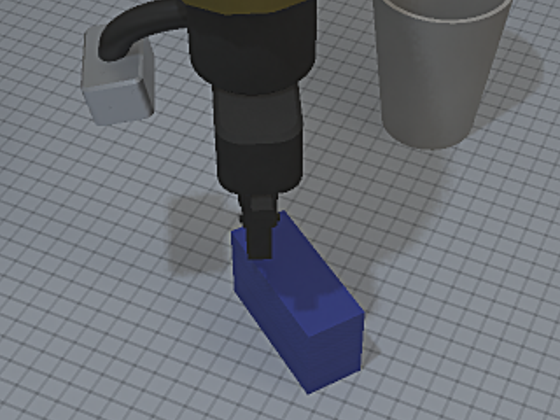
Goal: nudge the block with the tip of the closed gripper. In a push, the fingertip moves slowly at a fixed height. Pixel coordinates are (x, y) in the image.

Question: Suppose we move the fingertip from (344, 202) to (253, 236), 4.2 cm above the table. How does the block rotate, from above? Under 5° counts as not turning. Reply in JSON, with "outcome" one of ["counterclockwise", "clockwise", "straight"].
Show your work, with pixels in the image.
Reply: In the image, it goes mostly left.
The center of mass is at (295, 301). Projected to the push's height, it's at (295, 280).
The push's line passes above the center of mass.
Pushing left, above the center of mass, turns it counterclockwise.
Answer: {"outcome": "counterclockwise"}
